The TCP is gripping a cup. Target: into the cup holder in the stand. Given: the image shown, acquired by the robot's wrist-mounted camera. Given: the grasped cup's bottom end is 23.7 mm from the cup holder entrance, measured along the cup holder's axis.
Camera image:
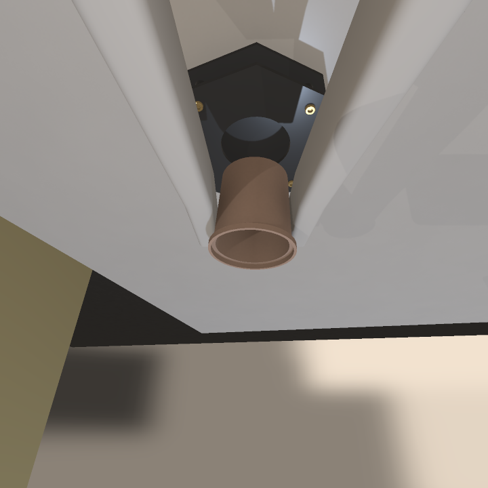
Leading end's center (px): (254, 180)
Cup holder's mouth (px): (255, 146)
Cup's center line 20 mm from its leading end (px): (253, 220)
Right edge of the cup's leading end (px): (287, 181)
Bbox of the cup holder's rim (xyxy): [221, 116, 290, 170]
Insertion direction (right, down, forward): [0.03, -0.86, 0.51]
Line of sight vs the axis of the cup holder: 43°
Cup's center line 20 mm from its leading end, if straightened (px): (254, 221)
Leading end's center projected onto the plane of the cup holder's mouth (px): (254, 140)
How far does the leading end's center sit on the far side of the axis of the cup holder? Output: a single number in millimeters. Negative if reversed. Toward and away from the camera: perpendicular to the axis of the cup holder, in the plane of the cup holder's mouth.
-3.1
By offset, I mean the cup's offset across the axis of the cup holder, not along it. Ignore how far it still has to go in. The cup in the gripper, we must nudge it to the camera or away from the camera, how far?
Away from the camera, 3.1 mm.
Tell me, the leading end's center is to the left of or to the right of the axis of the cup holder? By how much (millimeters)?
0.2 mm left
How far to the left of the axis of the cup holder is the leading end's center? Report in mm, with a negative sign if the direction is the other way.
0.2
